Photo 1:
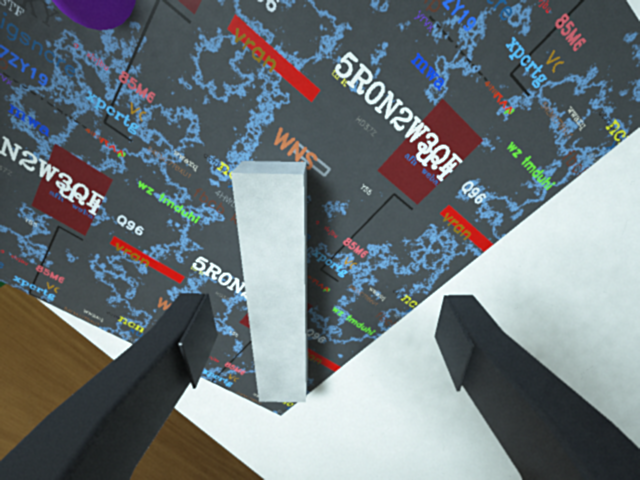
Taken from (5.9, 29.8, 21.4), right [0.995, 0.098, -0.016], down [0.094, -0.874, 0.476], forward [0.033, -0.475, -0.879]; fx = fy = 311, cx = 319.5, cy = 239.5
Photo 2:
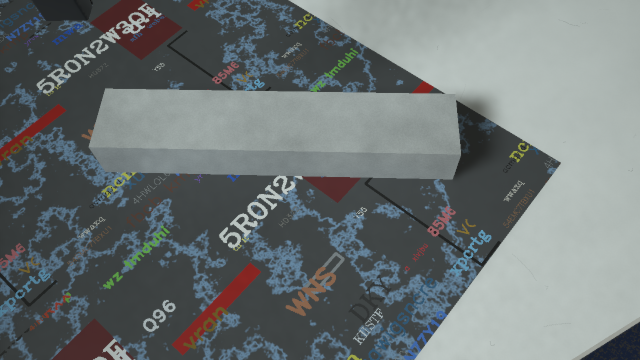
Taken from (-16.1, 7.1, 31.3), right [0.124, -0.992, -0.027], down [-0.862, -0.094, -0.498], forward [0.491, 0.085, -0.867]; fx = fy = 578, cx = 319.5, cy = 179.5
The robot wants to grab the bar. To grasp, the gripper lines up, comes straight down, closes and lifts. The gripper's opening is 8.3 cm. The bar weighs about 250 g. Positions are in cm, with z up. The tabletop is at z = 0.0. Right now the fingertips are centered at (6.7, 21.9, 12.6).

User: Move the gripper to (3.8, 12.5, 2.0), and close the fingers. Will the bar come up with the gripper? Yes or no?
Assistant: Yes

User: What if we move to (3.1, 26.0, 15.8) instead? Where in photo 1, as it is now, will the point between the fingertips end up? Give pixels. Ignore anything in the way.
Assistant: (175, 259)

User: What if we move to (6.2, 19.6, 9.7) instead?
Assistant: (309, 311)
